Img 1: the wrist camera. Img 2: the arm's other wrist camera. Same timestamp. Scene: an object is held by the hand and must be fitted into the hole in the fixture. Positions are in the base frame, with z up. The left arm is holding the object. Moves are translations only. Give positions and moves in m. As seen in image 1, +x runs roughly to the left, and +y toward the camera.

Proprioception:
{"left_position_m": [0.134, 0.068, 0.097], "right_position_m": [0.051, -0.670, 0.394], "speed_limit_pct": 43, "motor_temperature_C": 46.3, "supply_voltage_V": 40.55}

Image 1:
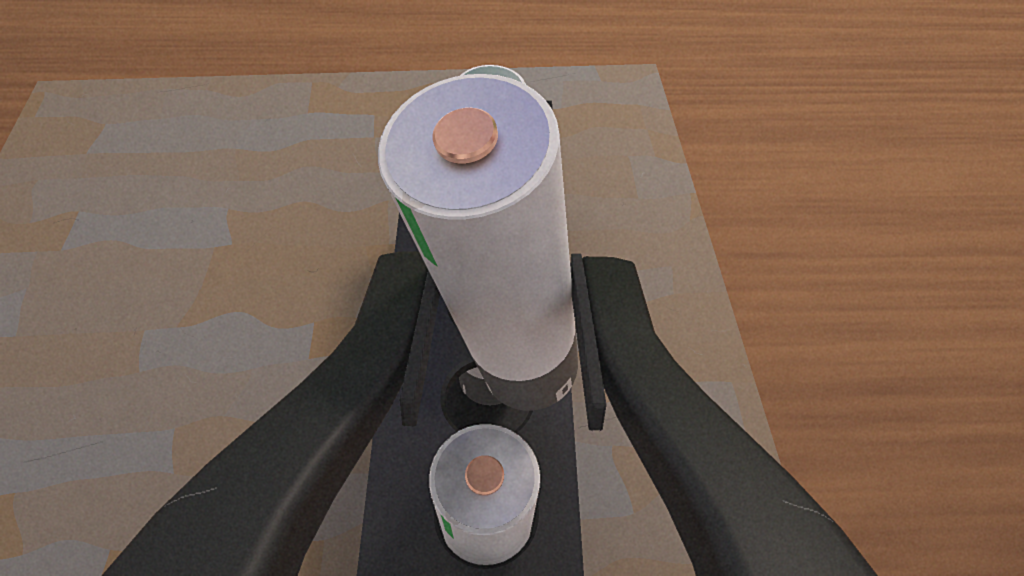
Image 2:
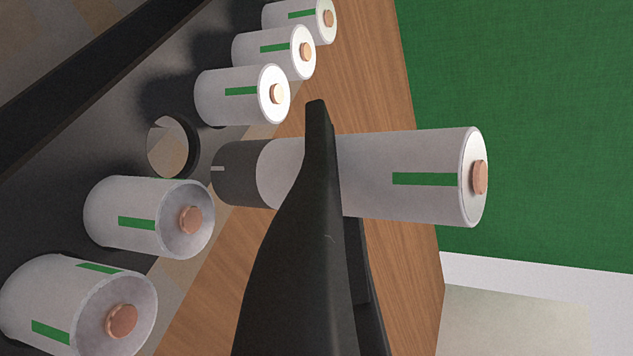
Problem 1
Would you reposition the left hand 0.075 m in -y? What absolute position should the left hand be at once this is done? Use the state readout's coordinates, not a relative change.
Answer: [0.134, -0.007, 0.097]

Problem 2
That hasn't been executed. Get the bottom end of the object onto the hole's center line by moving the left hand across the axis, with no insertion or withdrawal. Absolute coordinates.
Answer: [0.142, 0.066, 0.097]
